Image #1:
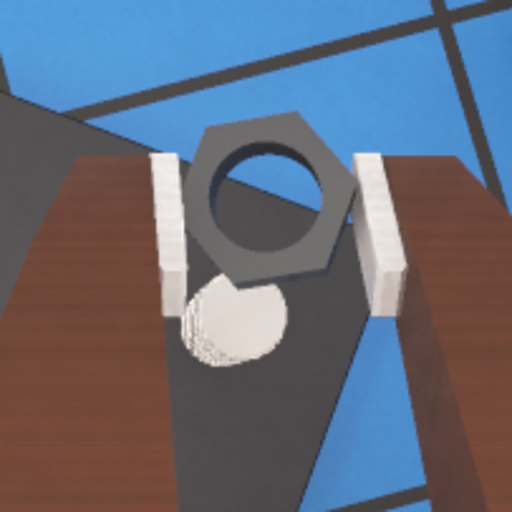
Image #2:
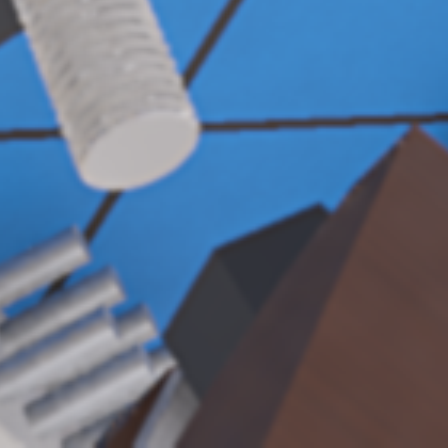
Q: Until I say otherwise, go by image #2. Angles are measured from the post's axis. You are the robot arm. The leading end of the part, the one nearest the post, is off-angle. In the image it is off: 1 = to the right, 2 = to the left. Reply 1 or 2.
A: 2
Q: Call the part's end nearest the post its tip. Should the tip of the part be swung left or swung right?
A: It should be swung right.
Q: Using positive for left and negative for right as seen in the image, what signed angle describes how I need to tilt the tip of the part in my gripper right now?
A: -8°
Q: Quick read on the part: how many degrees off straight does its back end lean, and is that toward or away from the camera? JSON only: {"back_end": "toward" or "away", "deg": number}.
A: {"back_end": "toward", "deg": 5}
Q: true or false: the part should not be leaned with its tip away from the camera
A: true
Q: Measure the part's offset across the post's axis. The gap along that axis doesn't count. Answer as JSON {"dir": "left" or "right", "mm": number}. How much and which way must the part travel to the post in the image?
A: {"dir": "left", "mm": 4.0}
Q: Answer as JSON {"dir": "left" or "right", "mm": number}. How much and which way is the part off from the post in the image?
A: {"dir": "right", "mm": 4.0}
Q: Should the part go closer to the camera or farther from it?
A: Closer
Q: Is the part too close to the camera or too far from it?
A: Too far
